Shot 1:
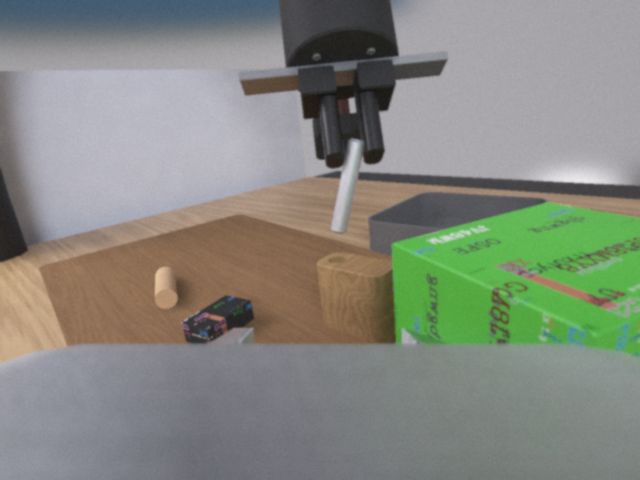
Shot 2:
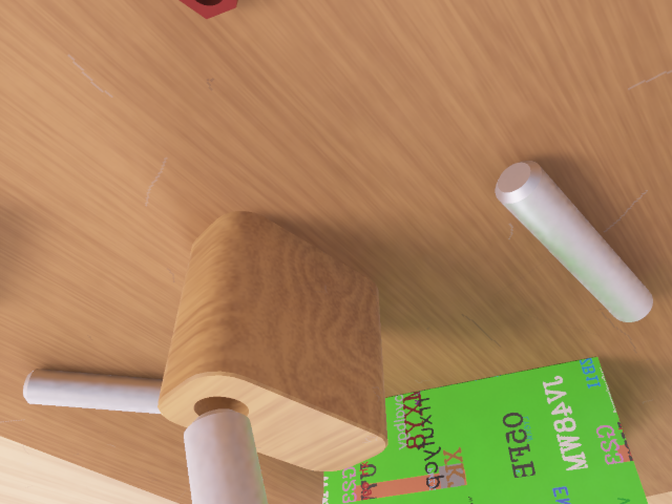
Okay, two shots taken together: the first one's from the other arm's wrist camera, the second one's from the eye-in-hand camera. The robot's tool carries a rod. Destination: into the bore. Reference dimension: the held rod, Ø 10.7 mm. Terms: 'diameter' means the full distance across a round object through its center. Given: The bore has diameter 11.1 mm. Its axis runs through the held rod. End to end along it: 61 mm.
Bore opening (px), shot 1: x=337, y=259
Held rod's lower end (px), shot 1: x=338, y=232
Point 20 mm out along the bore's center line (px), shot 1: x=334, y=229
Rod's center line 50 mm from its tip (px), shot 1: x=353, y=156
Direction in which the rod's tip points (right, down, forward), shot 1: [-0.18, 0.94, 0.30]
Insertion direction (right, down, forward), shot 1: [0.10, 0.94, 0.33]
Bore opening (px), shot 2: x=221, y=410
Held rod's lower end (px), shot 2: x=216, y=421
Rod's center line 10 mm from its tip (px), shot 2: x=226, y=479
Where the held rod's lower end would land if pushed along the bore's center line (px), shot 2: x=225, y=357
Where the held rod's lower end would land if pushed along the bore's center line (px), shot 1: x=339, y=249

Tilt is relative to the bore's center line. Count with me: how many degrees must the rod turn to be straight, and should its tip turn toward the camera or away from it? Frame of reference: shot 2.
4.2 degrees, toward the camera.

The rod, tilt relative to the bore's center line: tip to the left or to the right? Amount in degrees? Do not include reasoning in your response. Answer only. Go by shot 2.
Left, 15.8°

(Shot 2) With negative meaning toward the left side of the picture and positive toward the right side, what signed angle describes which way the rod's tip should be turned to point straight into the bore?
+15.8°

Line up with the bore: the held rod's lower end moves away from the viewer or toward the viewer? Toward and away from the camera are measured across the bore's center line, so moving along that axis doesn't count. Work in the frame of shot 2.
Away
